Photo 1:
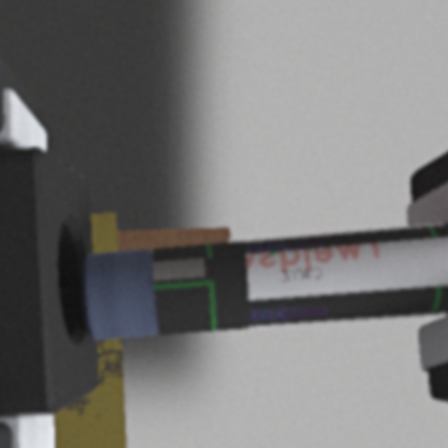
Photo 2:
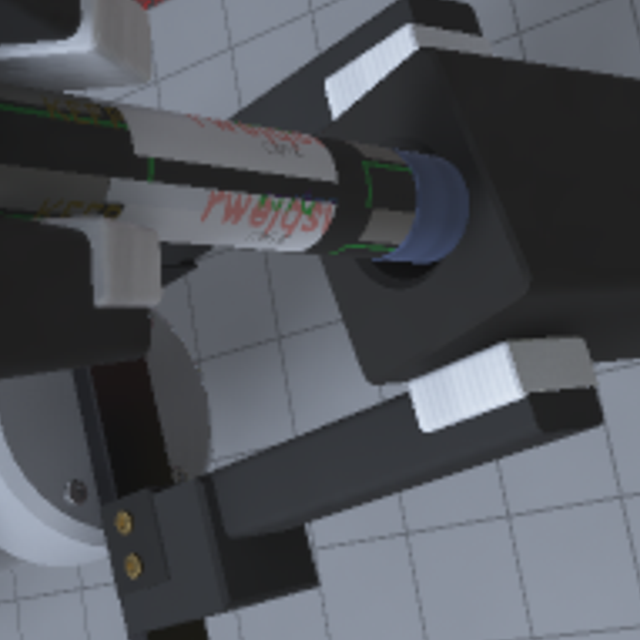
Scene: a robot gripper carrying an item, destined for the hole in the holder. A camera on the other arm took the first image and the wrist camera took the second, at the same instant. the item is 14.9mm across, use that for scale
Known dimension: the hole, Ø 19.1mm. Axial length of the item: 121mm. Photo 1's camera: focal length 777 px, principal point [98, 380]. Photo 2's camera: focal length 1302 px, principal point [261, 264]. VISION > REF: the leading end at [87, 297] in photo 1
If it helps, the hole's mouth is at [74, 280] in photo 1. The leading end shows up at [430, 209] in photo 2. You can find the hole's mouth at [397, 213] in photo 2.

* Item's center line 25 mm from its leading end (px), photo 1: [233, 285]
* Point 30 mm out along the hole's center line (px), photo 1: [259, 270]
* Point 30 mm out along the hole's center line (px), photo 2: [237, 209]
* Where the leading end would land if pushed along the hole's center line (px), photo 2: [433, 209]
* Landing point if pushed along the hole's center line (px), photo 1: [83, 297]
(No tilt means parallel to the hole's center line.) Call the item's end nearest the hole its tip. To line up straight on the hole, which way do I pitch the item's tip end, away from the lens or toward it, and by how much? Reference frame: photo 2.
Toward the lens, 3°
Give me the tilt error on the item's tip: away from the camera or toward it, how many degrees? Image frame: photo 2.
Away from the camera, 3°
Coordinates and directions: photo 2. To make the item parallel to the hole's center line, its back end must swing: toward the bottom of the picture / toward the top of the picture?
Down
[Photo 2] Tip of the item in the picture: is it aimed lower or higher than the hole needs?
lower
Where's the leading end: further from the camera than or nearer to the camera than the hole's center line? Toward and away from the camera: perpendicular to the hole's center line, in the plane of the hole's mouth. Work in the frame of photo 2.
Nearer
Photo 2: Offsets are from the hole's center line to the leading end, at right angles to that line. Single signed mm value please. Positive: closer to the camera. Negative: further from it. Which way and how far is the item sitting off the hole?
6.7
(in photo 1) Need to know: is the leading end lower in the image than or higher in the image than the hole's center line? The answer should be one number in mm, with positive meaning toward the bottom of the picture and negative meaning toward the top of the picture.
3.0
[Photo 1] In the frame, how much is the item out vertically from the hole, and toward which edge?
3.0 mm, toward the bottom edge
